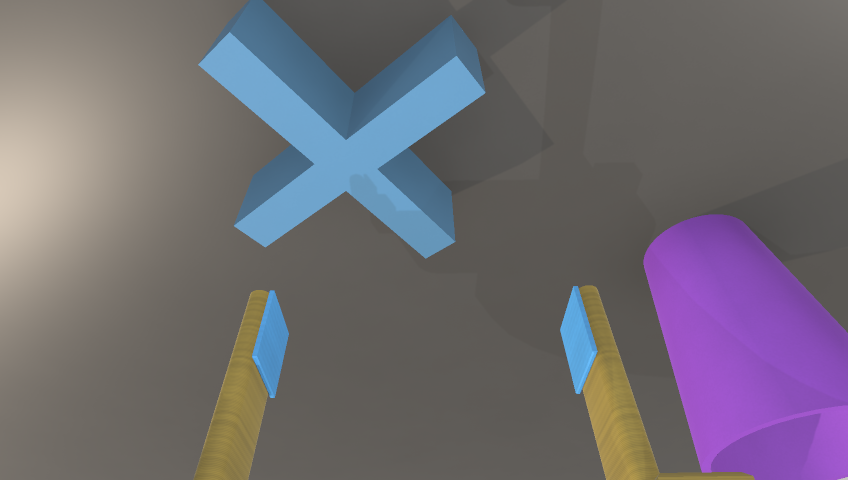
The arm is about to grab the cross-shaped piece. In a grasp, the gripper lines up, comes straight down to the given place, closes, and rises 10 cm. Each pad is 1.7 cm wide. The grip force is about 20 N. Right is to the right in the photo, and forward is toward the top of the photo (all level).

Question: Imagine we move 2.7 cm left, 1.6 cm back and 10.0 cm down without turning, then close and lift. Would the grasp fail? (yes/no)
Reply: no

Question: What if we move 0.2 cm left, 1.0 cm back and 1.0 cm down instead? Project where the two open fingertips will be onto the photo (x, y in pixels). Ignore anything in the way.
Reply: (290, 307) and (545, 303)

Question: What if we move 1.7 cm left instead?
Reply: (211, 313) and (495, 309)

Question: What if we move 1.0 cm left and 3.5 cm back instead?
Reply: (272, 386) and (509, 383)
